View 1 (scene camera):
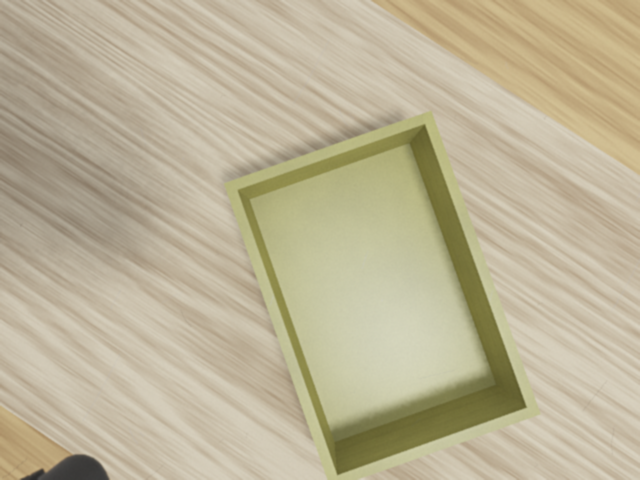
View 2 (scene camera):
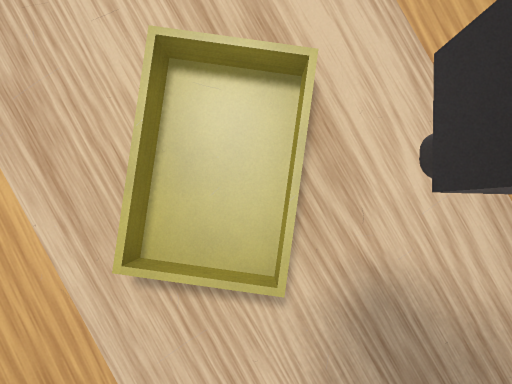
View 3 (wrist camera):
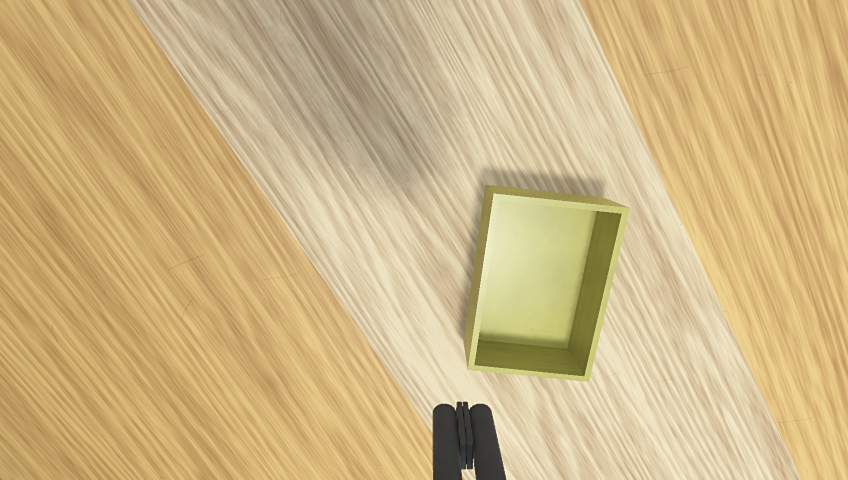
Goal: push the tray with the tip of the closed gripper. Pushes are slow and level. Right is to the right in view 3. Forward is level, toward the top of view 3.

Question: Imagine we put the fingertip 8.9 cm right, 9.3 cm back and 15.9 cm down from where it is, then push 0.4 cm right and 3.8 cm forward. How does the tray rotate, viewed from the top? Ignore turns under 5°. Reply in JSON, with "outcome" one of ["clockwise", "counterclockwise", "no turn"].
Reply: {"outcome": "counterclockwise"}
